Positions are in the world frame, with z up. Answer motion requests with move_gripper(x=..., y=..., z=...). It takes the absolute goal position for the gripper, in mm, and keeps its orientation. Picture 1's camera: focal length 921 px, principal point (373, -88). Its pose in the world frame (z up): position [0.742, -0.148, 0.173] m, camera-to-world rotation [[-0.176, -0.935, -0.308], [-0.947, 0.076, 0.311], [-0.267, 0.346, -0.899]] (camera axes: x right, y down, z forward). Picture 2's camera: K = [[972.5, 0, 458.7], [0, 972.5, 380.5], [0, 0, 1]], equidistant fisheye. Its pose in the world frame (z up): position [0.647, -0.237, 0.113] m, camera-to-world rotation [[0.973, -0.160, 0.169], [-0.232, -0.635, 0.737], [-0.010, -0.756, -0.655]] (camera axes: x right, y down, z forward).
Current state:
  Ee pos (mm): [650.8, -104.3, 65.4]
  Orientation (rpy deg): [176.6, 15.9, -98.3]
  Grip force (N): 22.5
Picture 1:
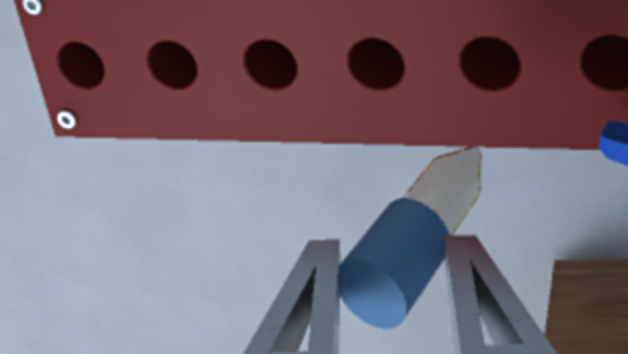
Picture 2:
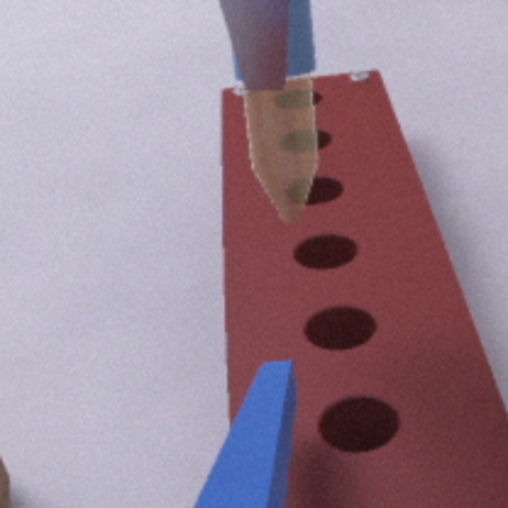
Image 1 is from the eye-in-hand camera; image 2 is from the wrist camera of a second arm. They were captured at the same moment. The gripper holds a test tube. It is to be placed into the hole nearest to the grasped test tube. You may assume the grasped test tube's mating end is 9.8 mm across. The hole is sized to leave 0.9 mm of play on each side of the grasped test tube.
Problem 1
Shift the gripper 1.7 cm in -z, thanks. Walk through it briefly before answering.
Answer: Now at [650.8, -104.3, 65.4]
Move by [0.0, 0.0, -17.0]
x: 650.8 + 0.0 = 650.8
y: -104.3 + 0.0 = -104.3
z: 65.4 - 17.0 = 48.4
Answer: move_gripper(x=650.8, y=-104.3, z=48.4)
